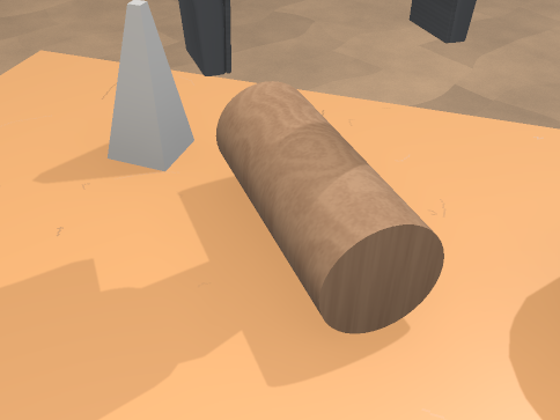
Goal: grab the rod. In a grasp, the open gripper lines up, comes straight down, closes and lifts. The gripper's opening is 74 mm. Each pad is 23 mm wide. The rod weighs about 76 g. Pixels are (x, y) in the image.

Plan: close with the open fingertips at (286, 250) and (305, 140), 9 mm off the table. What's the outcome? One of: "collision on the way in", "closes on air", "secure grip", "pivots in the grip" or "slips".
collision on the way in
